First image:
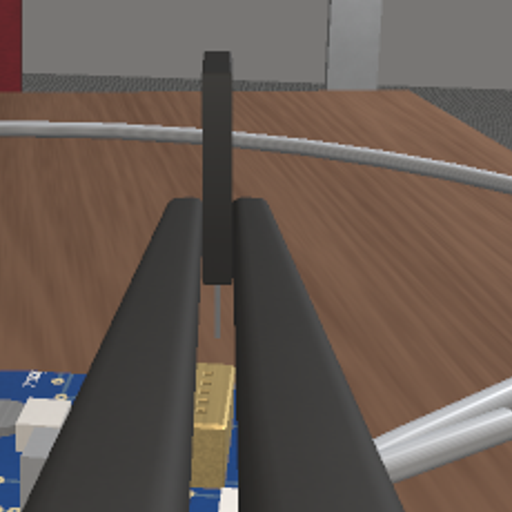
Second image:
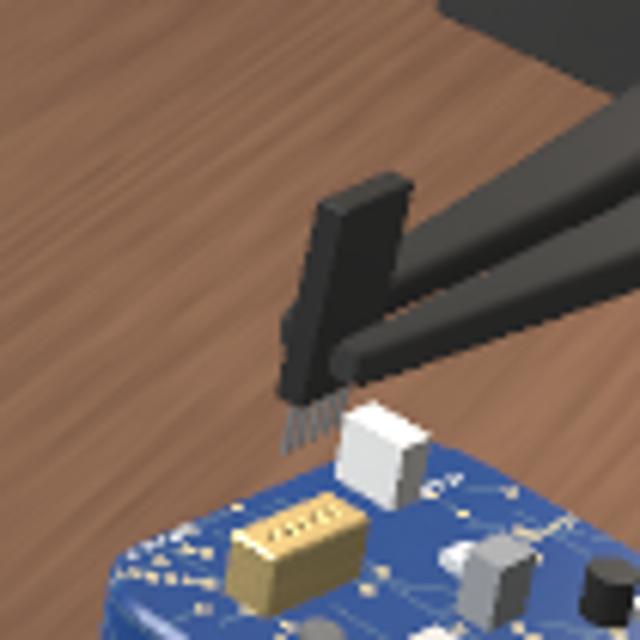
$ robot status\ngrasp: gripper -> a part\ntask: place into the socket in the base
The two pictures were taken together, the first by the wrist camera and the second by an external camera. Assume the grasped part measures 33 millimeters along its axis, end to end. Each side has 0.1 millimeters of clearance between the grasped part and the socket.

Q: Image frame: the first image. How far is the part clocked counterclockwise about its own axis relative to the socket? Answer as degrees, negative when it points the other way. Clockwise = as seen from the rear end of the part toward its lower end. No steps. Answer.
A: 4
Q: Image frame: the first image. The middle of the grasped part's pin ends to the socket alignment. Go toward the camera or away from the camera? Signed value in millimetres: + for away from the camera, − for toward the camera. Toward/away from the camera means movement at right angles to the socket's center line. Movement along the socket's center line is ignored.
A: 0.7
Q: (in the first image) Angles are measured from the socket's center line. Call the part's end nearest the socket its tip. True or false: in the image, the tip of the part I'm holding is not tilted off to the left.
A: True
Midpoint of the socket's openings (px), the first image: (204, 391)
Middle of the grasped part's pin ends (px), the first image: (217, 318)
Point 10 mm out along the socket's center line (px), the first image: (206, 318)
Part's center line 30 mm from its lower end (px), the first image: (217, 86)
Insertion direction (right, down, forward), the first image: [-0.03, 0.98, 0.17]
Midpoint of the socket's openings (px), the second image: (302, 523)
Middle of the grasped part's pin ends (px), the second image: (310, 440)
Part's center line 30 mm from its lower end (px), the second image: (361, 214)
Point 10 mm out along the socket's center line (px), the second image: (316, 449)
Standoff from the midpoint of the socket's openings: 10.3 mm
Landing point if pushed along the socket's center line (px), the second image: (296, 516)
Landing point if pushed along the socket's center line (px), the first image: (215, 394)
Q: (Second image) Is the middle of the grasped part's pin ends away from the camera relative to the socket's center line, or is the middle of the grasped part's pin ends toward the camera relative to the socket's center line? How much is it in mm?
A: Away, 1.3 mm
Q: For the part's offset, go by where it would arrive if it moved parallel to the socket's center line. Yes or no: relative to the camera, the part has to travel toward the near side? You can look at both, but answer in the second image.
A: Yes
